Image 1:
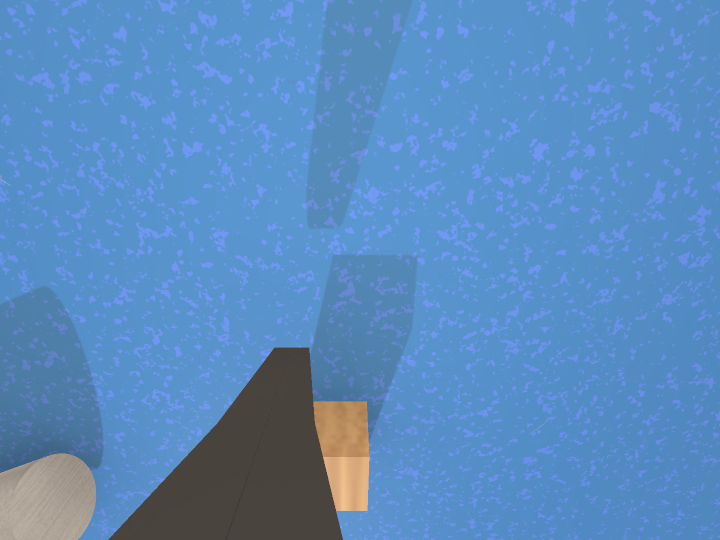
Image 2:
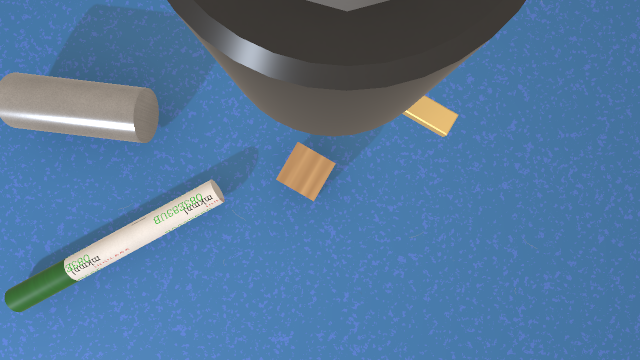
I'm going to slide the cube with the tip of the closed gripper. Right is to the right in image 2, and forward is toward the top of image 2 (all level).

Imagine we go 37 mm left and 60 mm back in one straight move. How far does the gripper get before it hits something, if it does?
About 27 mm
